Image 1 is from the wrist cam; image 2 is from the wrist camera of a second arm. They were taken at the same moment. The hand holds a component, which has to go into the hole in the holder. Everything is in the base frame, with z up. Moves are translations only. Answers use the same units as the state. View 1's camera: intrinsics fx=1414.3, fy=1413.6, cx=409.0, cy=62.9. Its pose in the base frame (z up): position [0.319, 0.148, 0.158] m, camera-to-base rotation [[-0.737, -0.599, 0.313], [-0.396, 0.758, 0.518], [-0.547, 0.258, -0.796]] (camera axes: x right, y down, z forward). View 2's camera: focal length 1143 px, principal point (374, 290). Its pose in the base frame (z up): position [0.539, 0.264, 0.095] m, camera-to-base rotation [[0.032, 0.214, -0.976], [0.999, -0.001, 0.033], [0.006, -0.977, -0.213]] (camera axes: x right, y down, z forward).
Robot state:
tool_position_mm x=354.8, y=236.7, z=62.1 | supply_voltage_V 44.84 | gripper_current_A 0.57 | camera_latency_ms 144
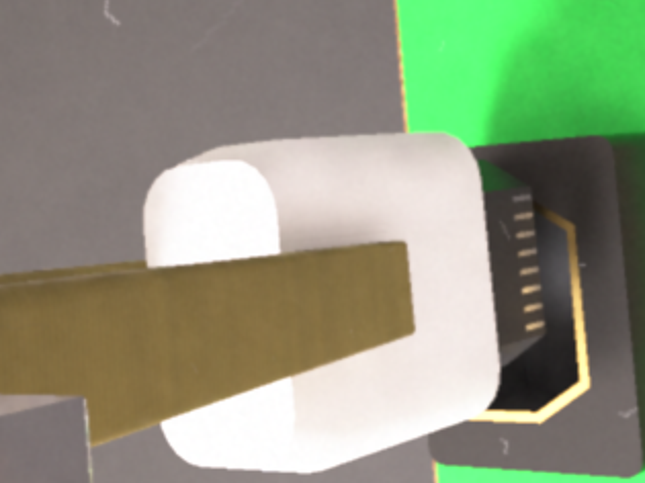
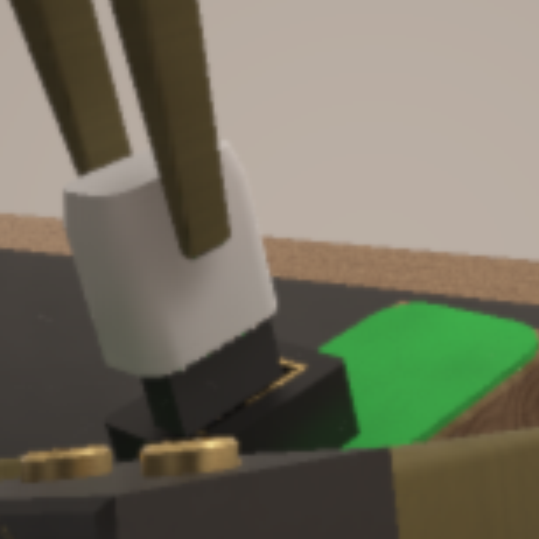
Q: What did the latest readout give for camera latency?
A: 144 ms
